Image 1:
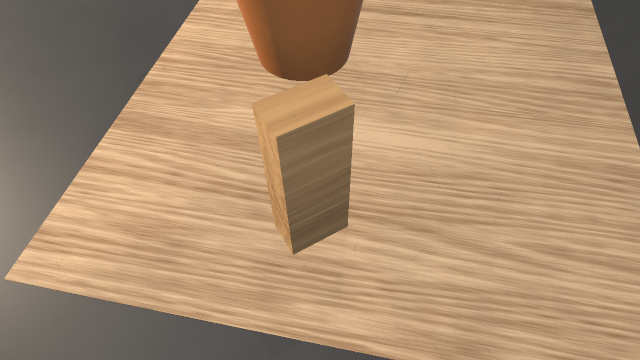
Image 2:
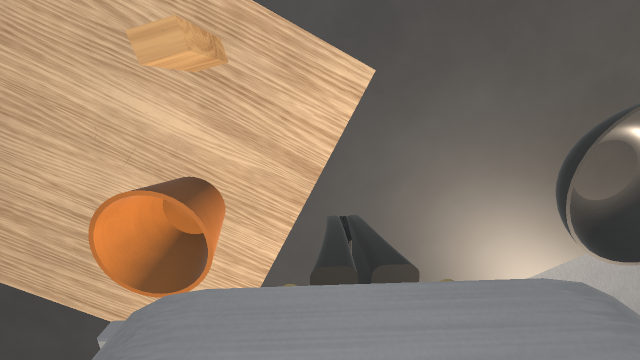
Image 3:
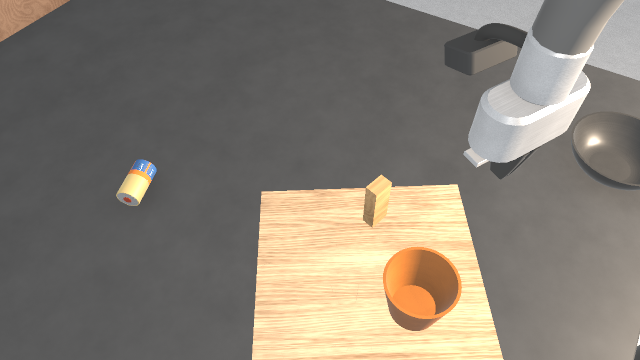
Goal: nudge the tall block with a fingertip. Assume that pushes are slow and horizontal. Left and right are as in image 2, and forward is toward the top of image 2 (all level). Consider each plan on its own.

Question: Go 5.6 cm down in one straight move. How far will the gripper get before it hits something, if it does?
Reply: All the way

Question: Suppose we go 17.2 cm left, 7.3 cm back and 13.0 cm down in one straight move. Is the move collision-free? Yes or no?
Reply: No

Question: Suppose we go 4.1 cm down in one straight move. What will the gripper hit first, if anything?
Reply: Nothing
